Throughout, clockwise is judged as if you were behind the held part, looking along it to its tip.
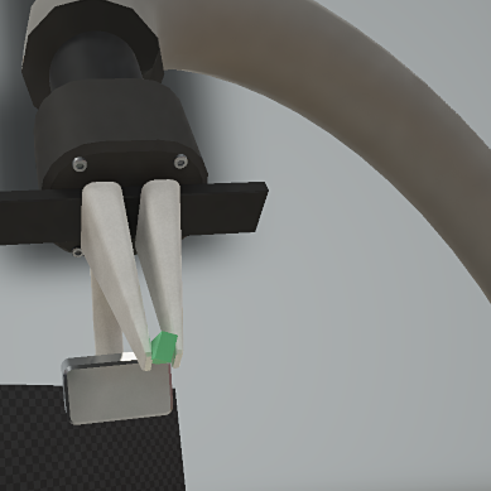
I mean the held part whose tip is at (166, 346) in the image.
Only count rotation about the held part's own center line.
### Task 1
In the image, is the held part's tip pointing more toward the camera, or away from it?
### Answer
Toward
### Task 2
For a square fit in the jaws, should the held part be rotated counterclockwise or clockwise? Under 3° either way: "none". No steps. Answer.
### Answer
Clockwise
